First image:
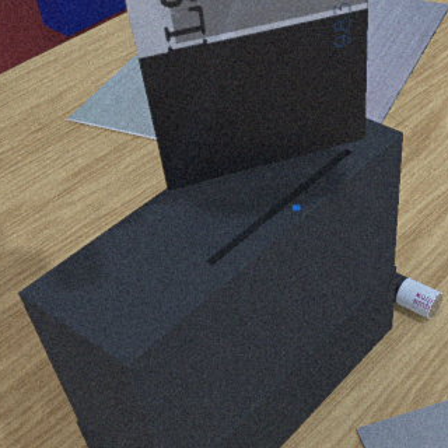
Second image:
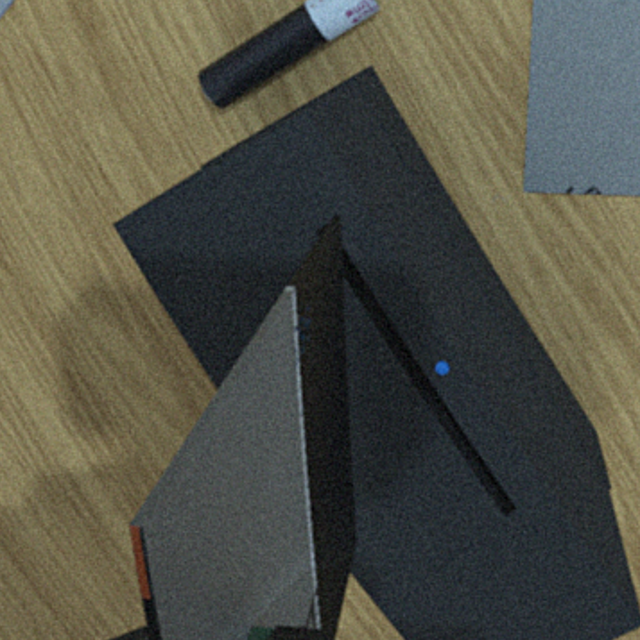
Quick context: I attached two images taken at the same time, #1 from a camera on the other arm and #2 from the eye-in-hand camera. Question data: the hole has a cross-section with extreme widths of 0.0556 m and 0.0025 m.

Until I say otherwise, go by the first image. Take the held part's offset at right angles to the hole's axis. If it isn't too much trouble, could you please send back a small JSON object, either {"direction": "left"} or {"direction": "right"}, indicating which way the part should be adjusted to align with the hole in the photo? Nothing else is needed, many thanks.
{"direction": "right"}
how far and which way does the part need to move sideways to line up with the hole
2.9 mm right
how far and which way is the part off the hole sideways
2.9 mm left
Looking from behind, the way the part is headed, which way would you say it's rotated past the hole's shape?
Clockwise.
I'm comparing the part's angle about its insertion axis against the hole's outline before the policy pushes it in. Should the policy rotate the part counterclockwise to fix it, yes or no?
Yes.
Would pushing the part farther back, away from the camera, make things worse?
Yes
